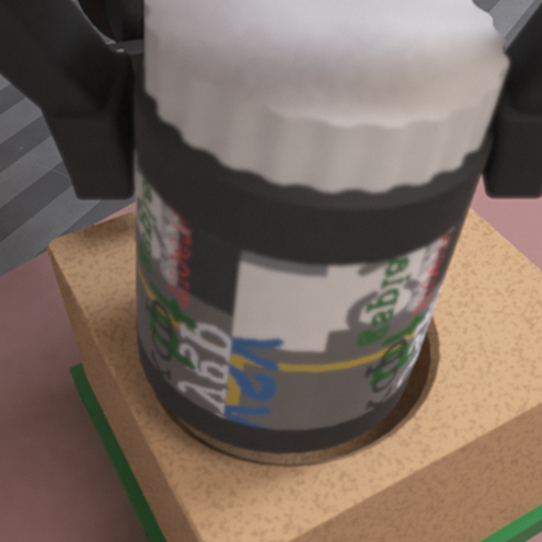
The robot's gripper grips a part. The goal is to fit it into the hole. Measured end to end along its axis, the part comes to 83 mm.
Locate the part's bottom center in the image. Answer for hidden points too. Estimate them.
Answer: (276, 340)
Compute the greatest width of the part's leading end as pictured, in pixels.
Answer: 256
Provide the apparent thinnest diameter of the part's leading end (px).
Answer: 197
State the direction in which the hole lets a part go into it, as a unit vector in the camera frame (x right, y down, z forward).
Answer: [0.00, 0.73, 0.68]
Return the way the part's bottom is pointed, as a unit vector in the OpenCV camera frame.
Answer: [-0.15, 0.72, 0.68]
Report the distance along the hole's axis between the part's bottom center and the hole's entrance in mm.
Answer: 5.5 mm
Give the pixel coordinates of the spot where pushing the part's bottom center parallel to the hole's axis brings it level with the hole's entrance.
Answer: (277, 355)
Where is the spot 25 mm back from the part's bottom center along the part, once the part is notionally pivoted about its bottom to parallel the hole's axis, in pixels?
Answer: (272, 263)
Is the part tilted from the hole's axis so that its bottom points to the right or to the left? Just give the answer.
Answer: left
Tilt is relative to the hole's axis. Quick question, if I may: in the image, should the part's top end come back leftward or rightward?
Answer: It should come back 8.4° leftward.
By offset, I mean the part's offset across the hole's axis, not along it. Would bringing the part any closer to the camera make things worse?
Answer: Yes
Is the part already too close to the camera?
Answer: Yes
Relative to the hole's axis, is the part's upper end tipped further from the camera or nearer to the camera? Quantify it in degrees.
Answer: 1.2° nearer
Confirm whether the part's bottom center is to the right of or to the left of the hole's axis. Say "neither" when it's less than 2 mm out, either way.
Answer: left
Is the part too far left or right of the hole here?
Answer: left
